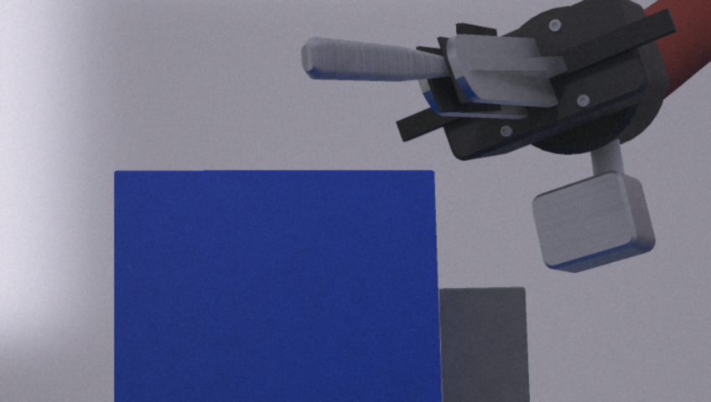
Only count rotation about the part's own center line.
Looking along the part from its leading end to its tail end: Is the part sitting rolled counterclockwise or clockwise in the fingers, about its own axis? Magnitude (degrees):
clockwise, 17.6°
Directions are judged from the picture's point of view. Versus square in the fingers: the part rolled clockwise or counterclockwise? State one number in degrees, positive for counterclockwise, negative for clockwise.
-17.6
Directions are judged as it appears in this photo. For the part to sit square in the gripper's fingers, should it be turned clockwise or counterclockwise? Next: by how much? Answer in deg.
counterclockwise, 17.6°
